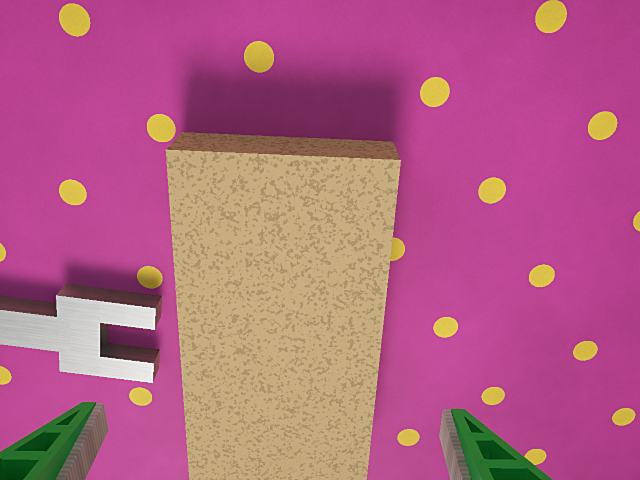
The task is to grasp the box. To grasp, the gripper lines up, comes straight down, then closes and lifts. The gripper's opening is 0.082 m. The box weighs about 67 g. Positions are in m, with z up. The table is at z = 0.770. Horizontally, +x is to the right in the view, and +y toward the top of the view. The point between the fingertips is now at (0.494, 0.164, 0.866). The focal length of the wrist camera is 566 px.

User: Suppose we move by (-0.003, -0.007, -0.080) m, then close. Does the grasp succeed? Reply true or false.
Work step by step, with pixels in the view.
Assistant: Open fingertips: (175, 283) and (390, 287)
Their height above the table: 0.016 m
Way in: clear.
The fingers overlap it by 0.008 m from their tips.
Width at the pads: 0.077 m
Once gripped, the pads press on it head-on.
Weight: about 67 g
Center of mass: (282, 326), 0.021 m horizontally from the middle of where it's gripped
The pads can hold that.
Answer: true

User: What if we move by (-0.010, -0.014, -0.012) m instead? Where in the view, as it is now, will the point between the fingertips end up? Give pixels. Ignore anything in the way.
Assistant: (244, 427)

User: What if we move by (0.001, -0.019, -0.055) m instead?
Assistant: (291, 348)

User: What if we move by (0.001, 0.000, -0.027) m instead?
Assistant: (284, 353)

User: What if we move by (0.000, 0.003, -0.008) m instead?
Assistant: (276, 388)
